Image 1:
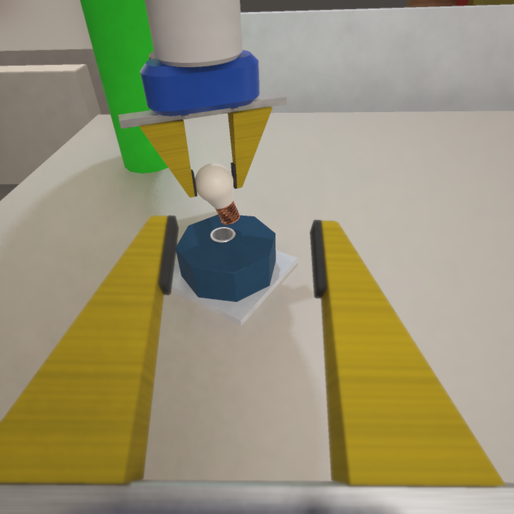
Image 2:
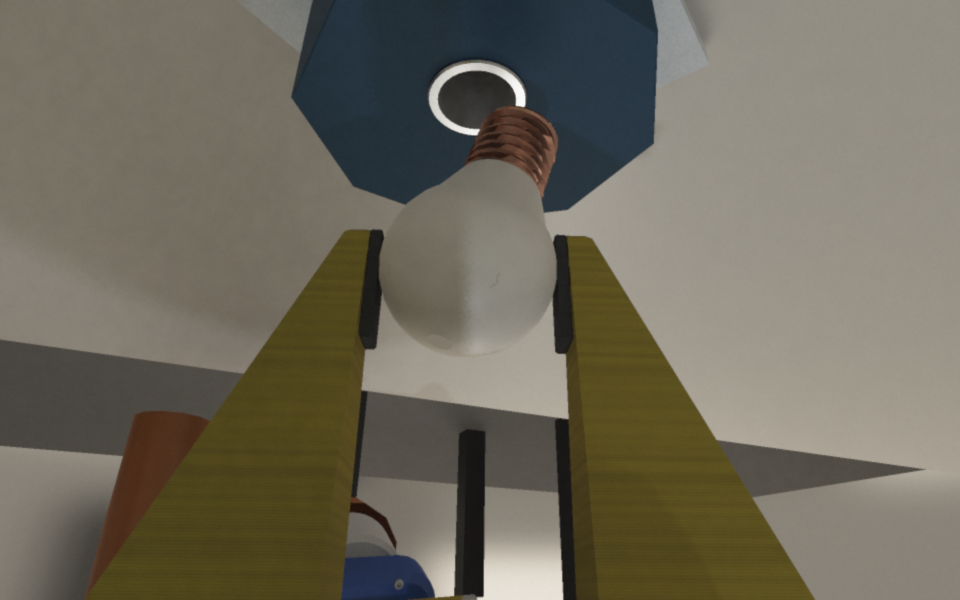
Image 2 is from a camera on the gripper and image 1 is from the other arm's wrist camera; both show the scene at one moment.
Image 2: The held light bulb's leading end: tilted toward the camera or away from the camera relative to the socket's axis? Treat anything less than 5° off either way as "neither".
away

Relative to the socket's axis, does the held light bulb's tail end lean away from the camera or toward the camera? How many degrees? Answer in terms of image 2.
toward, 8°

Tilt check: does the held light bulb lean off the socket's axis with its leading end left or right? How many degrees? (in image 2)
right, 16°

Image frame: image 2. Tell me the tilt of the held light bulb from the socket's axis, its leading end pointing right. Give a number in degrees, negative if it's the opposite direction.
16

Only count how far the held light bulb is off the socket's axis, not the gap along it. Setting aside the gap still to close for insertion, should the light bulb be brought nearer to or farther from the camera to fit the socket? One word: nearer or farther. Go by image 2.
farther

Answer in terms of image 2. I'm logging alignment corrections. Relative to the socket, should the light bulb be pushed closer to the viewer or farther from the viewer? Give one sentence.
It should be pushed farther from the viewer.

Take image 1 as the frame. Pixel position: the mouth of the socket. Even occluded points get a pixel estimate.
[222, 234]

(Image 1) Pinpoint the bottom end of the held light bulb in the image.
[231, 219]

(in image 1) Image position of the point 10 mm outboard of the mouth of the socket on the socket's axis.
[221, 224]

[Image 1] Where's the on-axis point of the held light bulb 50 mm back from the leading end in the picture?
[207, 167]

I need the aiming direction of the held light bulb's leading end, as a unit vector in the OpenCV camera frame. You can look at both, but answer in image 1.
[0.34, 0.74, 0.58]

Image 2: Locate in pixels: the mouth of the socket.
[477, 101]

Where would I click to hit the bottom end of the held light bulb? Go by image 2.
[520, 137]

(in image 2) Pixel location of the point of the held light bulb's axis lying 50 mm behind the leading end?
[442, 335]

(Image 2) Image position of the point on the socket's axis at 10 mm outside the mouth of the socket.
[476, 136]

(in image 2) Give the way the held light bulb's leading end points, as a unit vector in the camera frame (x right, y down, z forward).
[0.28, -0.79, 0.55]

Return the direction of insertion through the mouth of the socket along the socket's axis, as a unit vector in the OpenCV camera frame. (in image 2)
[0.01, -0.89, 0.46]

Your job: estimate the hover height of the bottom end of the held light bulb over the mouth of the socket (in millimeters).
12 mm

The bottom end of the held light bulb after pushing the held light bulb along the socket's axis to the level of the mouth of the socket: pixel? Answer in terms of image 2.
[519, 96]

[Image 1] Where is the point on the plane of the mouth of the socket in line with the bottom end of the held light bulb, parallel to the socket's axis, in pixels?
[232, 230]

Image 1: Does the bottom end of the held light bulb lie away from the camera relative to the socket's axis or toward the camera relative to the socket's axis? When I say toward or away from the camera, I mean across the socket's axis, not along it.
away

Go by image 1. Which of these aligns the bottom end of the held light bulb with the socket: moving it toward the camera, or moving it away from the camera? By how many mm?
toward, 4 mm
